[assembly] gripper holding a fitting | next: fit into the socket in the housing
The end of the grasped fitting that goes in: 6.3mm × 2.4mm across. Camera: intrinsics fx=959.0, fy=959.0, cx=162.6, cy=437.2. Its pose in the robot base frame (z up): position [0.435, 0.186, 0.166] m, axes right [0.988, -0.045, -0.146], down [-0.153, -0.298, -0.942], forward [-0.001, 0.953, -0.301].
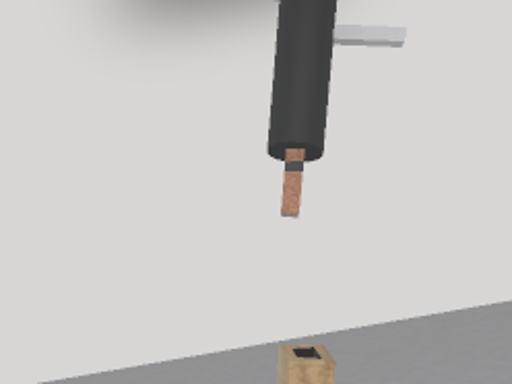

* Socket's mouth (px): [306, 352]
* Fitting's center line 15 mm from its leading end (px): [299, 97]
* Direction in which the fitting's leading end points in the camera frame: [-0.07, 0.99, 0.11]
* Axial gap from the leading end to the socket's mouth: 17.0 mm
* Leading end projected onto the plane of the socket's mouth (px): [284, 341]
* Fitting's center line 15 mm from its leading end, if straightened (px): [295, 94]

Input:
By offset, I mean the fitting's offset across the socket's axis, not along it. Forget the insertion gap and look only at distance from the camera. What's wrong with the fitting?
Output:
Too far from the camera.

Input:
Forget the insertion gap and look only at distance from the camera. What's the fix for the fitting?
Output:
Move it toward the camera.

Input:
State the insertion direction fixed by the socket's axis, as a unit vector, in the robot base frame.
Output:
[-0.15, 0.00, -0.99]

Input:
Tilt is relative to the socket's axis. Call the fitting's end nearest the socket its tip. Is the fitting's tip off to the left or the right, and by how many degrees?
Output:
The left, 2°

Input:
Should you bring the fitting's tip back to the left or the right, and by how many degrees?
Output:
The right, 2°

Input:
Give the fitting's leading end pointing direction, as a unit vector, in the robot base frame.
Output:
[-0.22, -0.18, -0.96]

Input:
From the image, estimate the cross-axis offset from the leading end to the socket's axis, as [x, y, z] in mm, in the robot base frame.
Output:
[1.6, -7.5, -0.3]

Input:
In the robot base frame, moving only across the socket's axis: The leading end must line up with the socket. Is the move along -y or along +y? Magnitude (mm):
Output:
7.5 mm -y

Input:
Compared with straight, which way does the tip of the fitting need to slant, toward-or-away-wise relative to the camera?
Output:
Away from the camera

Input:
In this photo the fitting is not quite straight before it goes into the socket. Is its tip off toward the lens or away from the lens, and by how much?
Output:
Toward the lens, 11°
